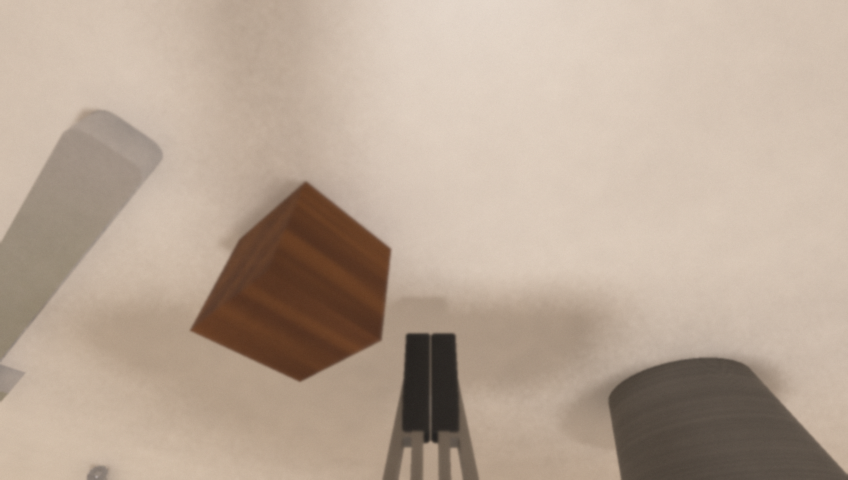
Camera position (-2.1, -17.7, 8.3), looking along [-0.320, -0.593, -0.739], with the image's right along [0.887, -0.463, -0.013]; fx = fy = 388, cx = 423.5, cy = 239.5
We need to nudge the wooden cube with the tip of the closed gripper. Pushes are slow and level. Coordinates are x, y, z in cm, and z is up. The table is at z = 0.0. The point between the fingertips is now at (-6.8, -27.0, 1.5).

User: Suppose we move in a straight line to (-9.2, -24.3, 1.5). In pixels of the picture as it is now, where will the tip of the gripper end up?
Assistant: (314, 312)

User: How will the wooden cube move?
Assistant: It slides, and turns clockwise by about 30° (seen from above).
